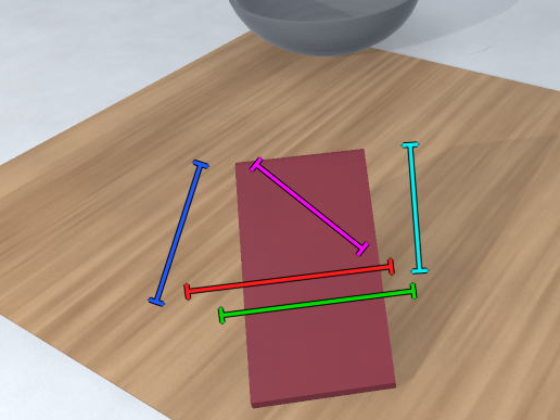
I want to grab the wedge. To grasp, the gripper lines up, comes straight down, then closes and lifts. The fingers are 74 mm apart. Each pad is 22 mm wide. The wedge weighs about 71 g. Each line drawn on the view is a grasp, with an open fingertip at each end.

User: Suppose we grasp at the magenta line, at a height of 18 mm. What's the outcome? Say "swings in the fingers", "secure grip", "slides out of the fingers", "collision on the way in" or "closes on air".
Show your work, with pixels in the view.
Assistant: Open fingertips: [256, 164] and [362, 249]
Way in: a finger hits the wedge at [373, 219].
Answer: collision on the way in
